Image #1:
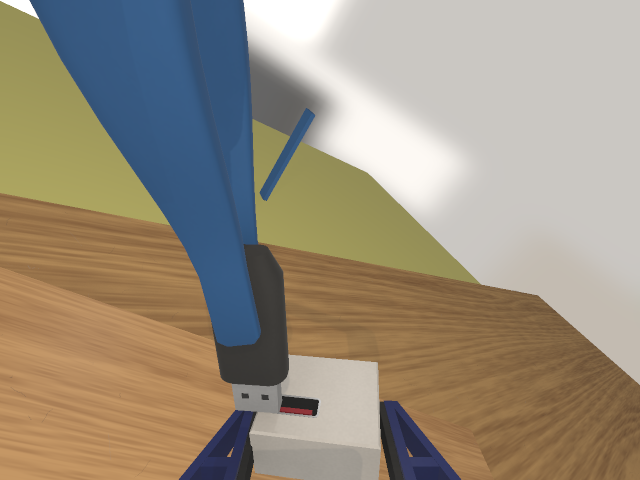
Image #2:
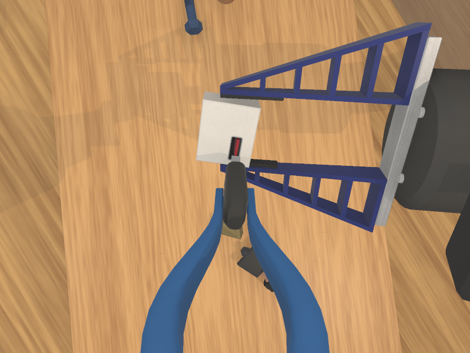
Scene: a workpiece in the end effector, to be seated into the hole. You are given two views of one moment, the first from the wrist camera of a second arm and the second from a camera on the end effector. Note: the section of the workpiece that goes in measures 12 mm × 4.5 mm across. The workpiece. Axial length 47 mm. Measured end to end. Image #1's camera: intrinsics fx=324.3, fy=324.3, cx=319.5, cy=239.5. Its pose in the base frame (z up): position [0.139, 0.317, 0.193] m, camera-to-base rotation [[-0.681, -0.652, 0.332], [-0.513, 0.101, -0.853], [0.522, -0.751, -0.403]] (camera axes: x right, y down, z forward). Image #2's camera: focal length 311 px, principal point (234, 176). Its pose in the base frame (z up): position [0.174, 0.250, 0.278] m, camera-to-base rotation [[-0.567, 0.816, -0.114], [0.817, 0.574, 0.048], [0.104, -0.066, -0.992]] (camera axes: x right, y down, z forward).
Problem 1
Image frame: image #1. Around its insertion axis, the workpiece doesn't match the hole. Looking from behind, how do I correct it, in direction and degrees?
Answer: Clockwise by 2.4°

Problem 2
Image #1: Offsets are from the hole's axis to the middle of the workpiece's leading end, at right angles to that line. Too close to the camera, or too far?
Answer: Too far.

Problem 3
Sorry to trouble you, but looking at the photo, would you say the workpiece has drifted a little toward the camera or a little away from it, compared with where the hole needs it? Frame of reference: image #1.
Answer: away

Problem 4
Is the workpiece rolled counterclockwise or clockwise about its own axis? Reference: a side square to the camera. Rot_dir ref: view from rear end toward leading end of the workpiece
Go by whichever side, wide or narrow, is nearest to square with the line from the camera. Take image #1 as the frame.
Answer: clockwise

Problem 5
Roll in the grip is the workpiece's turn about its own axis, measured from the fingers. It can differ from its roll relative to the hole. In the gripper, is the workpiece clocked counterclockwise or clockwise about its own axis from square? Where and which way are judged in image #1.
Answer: clockwise
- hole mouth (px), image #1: (294, 405)
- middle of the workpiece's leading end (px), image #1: (259, 405)
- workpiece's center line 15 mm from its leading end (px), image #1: (254, 362)
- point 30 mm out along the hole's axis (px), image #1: (288, 313)
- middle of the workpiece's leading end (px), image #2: (234, 165)
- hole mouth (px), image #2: (235, 148)
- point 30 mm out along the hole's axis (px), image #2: (236, 176)
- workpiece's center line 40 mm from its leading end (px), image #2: (235, 208)
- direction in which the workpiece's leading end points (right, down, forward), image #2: [-0.01, -0.48, 0.88]
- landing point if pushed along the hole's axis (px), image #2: (234, 165)
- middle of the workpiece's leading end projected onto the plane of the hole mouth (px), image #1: (259, 405)
